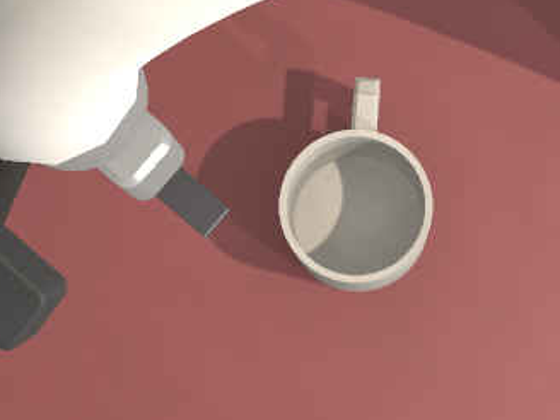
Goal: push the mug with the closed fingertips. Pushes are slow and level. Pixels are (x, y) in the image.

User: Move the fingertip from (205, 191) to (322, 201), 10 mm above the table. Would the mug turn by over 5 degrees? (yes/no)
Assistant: no
